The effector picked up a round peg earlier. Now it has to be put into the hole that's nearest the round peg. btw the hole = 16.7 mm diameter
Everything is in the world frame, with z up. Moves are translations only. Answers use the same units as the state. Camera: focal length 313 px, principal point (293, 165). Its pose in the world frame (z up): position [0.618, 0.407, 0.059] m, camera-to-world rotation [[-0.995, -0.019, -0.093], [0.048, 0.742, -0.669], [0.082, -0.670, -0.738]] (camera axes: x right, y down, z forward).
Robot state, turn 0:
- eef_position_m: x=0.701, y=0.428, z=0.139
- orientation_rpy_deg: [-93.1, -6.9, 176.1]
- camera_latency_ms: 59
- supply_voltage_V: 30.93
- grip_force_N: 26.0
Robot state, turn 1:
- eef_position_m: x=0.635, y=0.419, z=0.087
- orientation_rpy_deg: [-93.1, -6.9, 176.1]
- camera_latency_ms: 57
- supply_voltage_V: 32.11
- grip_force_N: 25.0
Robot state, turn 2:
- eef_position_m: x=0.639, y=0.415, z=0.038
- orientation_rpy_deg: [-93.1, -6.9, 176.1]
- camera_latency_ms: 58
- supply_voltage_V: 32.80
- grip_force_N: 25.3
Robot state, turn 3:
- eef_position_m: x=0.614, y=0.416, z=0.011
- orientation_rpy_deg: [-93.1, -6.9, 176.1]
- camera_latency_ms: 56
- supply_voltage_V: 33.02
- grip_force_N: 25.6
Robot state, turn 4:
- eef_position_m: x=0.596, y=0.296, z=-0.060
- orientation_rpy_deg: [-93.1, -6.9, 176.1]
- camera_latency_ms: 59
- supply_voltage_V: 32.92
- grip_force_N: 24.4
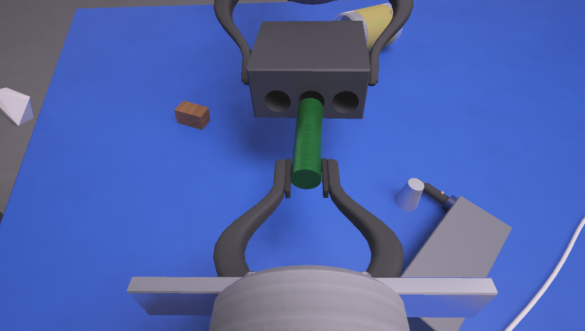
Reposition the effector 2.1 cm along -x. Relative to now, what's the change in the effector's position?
x=-0.021, y=0.000, z=0.000
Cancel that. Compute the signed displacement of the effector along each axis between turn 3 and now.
x=-0.018, y=-0.120, z=-0.071
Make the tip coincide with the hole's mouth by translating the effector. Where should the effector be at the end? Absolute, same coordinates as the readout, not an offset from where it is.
x=0.595, y=0.289, z=-0.060
